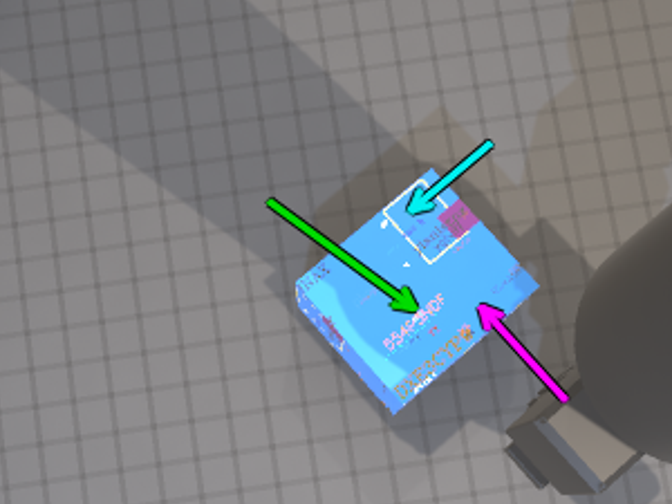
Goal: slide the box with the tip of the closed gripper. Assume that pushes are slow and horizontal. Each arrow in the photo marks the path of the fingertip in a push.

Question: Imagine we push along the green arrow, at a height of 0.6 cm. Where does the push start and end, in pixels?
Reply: From (270, 202) to (413, 308)

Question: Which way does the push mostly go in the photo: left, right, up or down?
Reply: right

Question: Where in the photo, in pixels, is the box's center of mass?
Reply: (411, 296)

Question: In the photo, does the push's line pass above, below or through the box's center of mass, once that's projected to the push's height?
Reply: Through it

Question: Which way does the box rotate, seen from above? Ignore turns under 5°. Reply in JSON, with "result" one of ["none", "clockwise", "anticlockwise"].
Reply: {"result": "none"}
